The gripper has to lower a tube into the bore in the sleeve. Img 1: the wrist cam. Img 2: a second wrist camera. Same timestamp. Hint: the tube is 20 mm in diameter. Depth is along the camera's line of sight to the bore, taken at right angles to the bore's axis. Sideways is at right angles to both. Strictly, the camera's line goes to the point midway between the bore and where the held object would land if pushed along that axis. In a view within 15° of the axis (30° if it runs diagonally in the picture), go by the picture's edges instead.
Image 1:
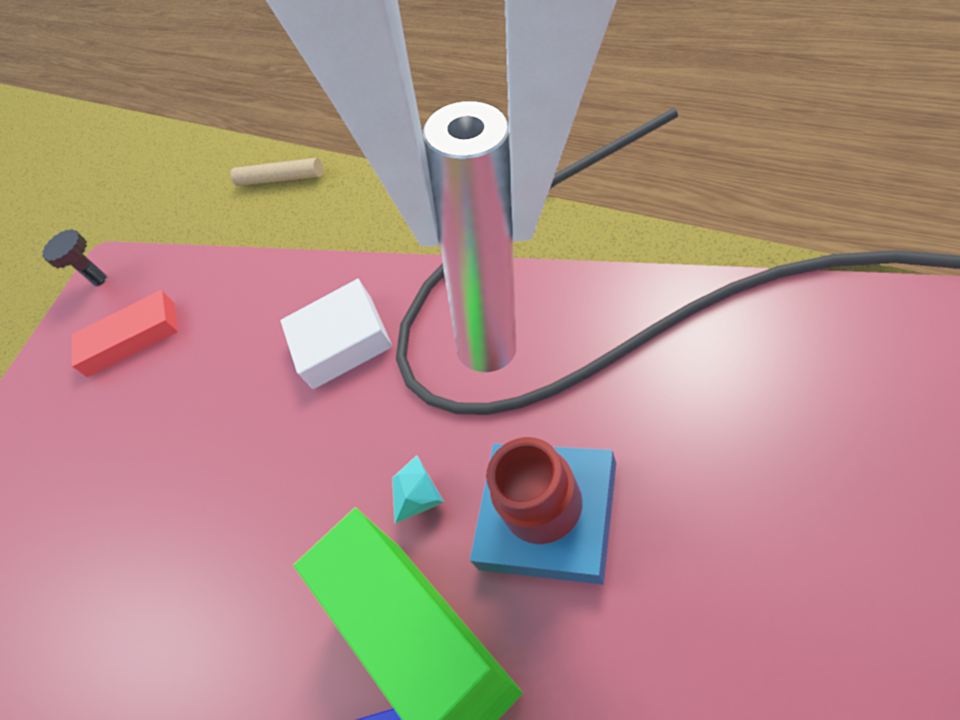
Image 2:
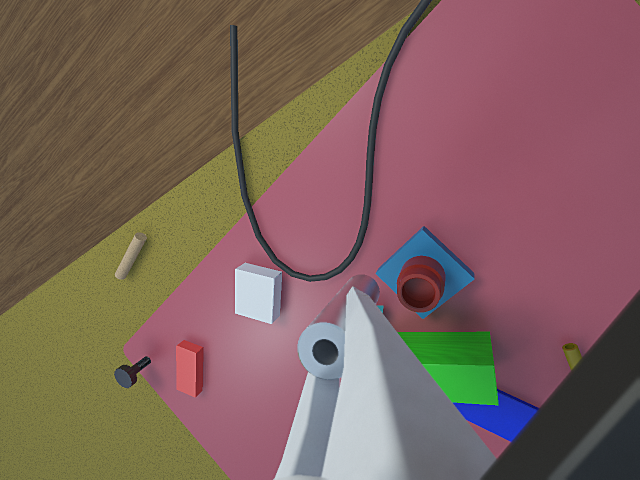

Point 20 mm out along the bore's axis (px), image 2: (414, 308)
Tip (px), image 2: (362, 291)
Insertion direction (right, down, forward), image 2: [0.35, -0.28, 0.89]
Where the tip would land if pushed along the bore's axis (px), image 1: (511, 396)
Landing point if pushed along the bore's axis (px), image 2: (374, 270)
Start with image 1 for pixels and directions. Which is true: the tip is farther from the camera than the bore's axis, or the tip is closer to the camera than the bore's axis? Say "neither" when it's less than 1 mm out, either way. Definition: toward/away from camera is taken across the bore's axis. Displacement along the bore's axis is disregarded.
Farther
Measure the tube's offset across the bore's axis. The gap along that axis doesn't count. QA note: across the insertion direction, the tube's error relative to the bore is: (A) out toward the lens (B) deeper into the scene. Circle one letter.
B
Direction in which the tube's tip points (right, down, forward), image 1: [0.06, 0.57, 0.82]
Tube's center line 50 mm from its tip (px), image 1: (476, 241)
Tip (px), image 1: (486, 347)
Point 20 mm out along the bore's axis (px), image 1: (508, 445)
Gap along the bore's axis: 33 mm
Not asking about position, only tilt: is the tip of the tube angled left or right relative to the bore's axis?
Left
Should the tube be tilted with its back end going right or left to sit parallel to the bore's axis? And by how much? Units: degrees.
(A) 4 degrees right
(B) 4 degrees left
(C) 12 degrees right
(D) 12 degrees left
D
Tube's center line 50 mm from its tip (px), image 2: (345, 318)
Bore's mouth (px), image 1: (523, 471)
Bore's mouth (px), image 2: (418, 293)
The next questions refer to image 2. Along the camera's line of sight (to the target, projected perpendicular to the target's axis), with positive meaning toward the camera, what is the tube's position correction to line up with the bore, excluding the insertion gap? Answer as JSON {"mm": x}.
{"mm": -3}
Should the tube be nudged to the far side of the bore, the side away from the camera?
Yes
